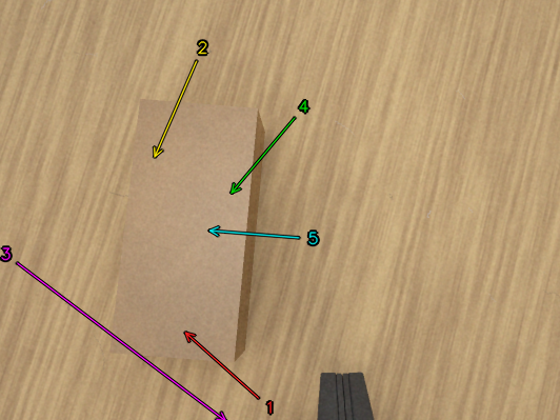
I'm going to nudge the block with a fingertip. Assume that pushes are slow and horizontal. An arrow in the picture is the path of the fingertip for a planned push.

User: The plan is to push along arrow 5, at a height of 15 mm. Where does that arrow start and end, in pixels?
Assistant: From (298, 237) to (209, 230)

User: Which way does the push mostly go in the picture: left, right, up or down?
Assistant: left

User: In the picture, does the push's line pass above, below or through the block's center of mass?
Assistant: Through it

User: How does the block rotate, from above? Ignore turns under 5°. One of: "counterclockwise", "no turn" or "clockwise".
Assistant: no turn
